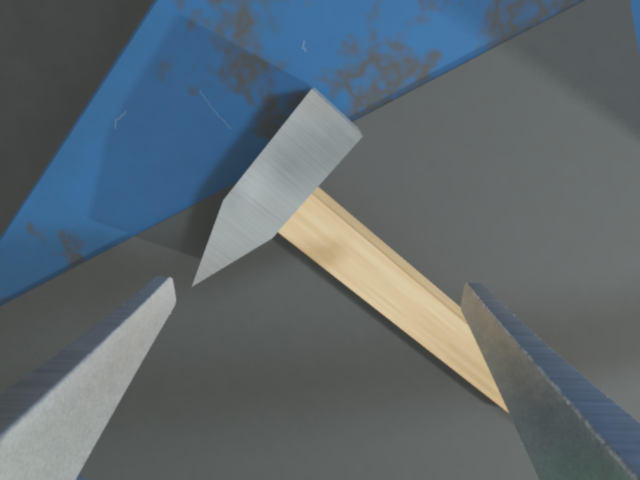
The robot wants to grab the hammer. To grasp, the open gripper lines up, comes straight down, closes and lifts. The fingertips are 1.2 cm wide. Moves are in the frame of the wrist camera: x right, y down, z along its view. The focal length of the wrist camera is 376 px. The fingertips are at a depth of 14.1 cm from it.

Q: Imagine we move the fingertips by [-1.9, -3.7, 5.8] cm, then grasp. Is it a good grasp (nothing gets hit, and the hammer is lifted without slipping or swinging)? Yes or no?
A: No

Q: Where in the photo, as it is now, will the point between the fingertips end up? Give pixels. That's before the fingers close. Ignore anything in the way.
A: [281, 207]

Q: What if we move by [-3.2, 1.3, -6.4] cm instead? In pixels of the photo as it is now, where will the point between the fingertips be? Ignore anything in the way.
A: [155, 401]

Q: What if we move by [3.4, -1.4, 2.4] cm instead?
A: [394, 253]

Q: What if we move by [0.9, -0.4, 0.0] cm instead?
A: [340, 281]

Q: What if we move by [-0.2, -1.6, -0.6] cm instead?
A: [311, 251]
